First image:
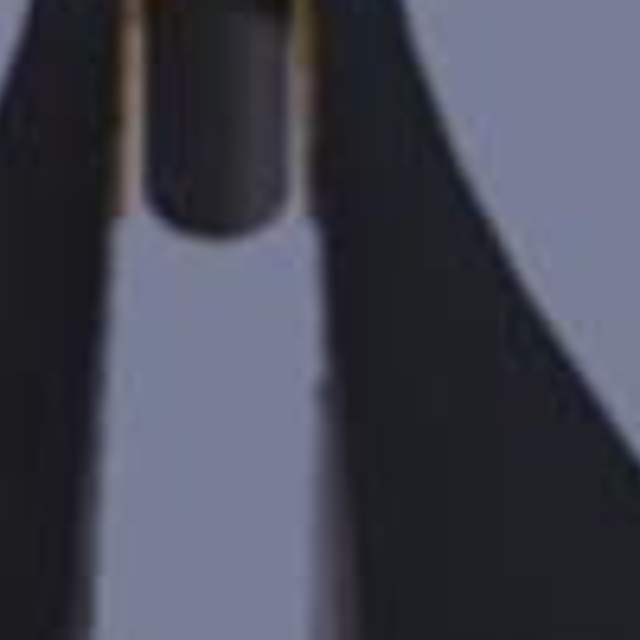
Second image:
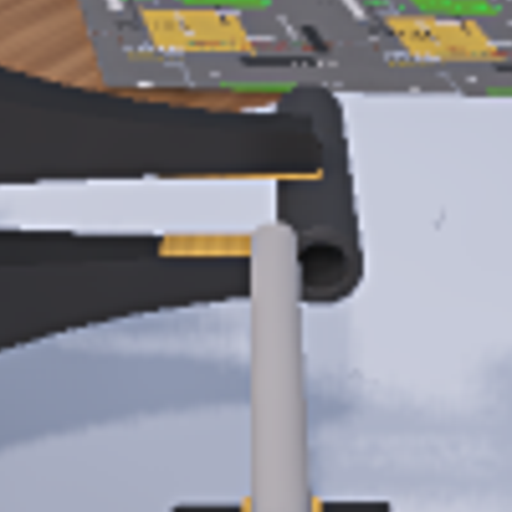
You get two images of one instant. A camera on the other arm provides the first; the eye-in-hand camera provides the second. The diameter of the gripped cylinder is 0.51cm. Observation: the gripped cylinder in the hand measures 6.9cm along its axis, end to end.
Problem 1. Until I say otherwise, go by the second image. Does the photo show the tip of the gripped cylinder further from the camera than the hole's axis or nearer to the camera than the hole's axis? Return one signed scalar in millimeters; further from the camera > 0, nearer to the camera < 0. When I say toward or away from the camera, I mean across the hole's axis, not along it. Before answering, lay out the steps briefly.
The second image: leading end at (274, 242), hole at (321, 268)
The first image: leading end at (351, 393), hole at (215, 191)
Let g be the gap along the axis, d the offset away from the second image's camera, and s the offset to the right in the second image
s ≈ -5.3 mm
In the second image it looks -3.2 mm out along the axis: 0.45 g + 0.89 d + 0.03 s = -3.2
In the first image it looks 12.7 mm out along the axis: 0.74 g - 0.02 d - 0.67 s = 12.7
Solving: g = 12.1 mm, d = -9.5 mm
Answer: -9.5
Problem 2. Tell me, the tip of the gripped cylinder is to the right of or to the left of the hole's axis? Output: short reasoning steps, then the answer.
Leading end at (274, 242), hole at (321, 268)
Gap along the axis ≈ 12.0 mm
Pushed straight in, it lands at (272, 198)
Its miss has a component of 44.7 px to the left
Scale that way ≈ 8.45 px/mm
Offset = 44.7 / 8.45 = 5.3 mm
Answer: left
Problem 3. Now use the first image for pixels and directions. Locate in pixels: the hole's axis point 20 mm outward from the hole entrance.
(215, 415)
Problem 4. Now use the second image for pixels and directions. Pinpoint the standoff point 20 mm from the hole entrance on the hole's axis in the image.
(328, 351)
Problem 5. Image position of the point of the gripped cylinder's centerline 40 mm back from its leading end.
(279, 439)
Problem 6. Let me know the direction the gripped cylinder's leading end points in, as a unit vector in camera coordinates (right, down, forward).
[0.03, -0.30, 0.95]
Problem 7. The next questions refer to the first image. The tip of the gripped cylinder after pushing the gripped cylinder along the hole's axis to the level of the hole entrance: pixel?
(355, 253)
